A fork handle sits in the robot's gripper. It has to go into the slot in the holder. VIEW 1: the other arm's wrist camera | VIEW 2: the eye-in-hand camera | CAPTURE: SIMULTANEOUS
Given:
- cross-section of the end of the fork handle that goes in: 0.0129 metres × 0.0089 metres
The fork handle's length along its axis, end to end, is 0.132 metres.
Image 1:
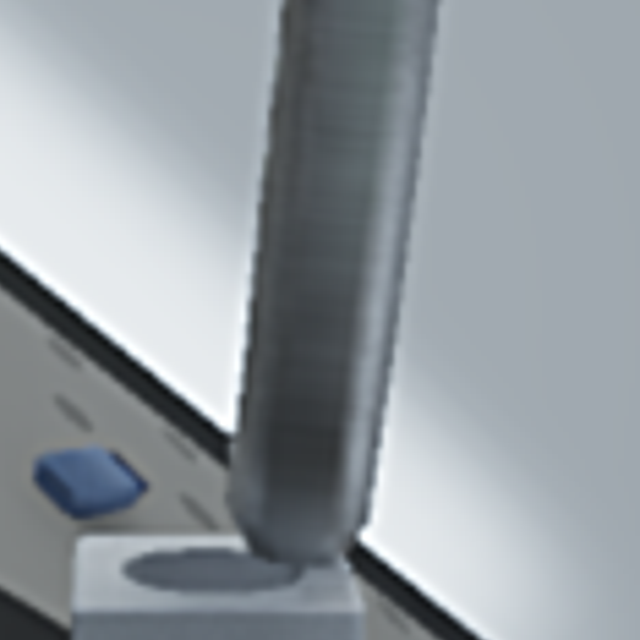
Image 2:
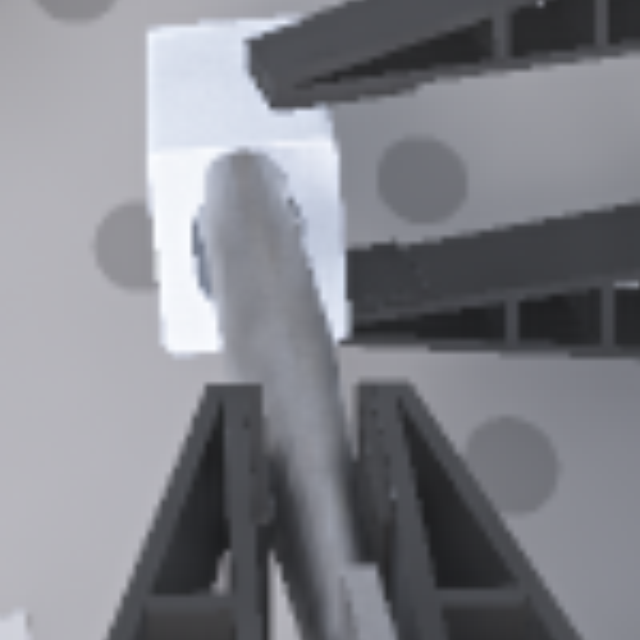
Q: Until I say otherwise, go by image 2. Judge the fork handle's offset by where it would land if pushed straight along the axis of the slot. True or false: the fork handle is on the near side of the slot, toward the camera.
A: True
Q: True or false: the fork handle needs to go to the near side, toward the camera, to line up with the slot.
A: False
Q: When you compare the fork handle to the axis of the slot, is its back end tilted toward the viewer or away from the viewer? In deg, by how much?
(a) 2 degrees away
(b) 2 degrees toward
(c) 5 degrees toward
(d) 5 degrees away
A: c
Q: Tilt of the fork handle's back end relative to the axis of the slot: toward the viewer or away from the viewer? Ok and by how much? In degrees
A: Toward, 5 degrees
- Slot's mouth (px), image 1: (212, 569)
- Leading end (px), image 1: (292, 554)
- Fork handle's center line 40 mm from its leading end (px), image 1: (348, 97)
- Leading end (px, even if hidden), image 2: (240, 195)
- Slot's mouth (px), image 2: (249, 250)
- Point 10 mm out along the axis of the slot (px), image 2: (254, 293)
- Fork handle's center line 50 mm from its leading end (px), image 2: (287, 396)
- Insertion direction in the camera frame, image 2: [-0.02, -0.30, 0.95]
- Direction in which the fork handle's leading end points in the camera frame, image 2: [-0.05, -0.20, 0.98]
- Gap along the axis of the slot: 1 mm
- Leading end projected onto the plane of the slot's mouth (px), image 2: (240, 190)
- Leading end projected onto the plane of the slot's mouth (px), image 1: (292, 567)
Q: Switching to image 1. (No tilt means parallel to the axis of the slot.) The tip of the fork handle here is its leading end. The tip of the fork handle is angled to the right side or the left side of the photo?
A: It is angled to the left side.
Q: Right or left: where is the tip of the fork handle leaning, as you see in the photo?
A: left
